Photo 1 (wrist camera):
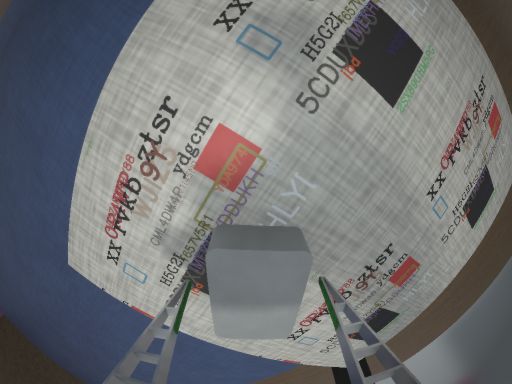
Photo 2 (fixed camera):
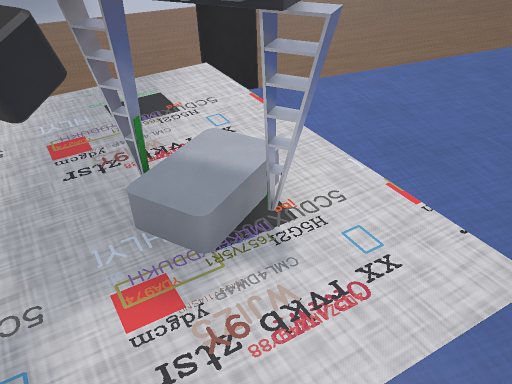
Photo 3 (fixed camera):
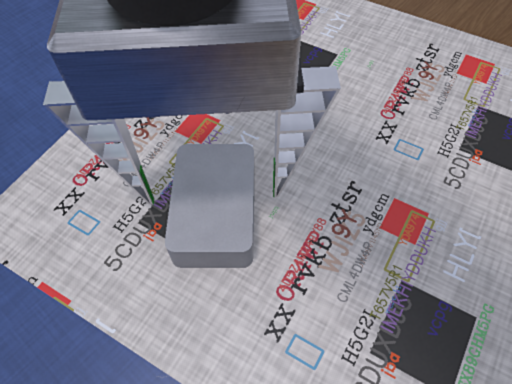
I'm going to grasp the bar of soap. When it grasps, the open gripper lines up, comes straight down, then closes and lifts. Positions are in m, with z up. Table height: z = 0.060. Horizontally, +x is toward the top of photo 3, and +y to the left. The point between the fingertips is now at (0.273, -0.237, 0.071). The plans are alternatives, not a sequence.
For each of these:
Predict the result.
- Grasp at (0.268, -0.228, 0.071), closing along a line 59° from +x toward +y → A finger hits the bar of soap on the way in.
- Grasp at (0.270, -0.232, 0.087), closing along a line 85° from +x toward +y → The fingers miss it, and close on air.
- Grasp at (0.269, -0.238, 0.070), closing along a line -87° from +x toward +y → It's held firmly, and lifts cleanly.
